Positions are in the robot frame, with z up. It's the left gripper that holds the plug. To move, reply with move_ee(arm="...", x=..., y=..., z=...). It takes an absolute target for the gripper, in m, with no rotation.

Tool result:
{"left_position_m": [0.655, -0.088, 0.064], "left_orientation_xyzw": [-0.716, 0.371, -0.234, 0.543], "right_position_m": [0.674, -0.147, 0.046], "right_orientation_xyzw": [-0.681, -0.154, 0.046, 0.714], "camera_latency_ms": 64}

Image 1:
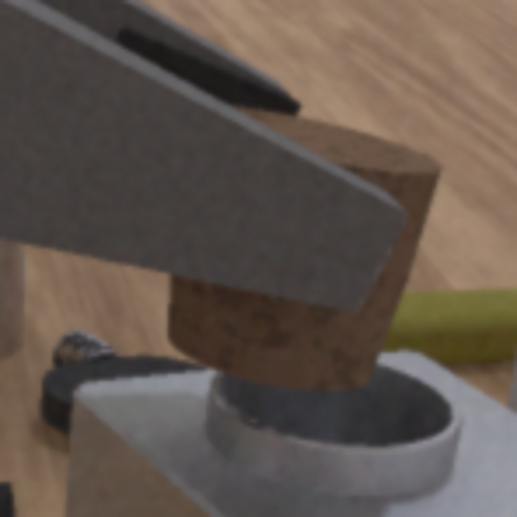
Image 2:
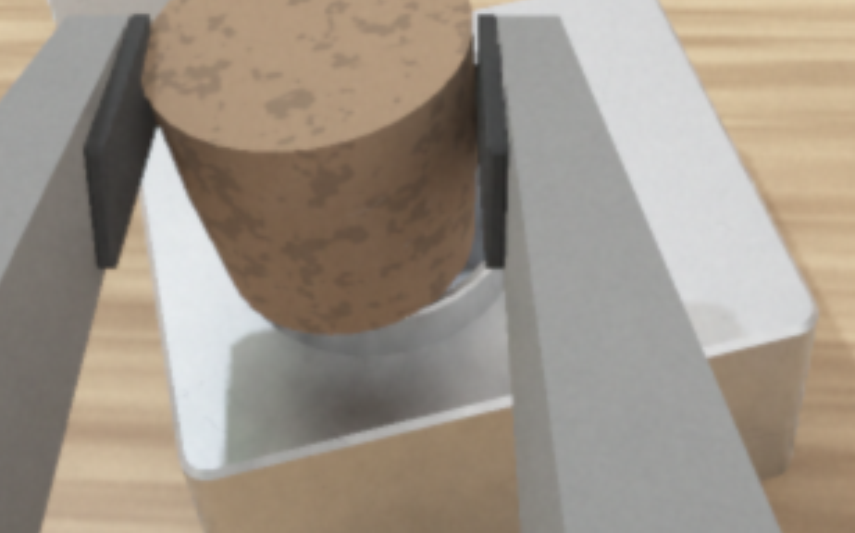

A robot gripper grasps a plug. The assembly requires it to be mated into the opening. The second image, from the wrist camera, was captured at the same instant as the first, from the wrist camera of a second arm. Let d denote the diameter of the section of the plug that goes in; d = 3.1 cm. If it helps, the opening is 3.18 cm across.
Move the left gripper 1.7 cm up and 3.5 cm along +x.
move_ee(arm="left", x=0.690, y=-0.088, z=0.081)
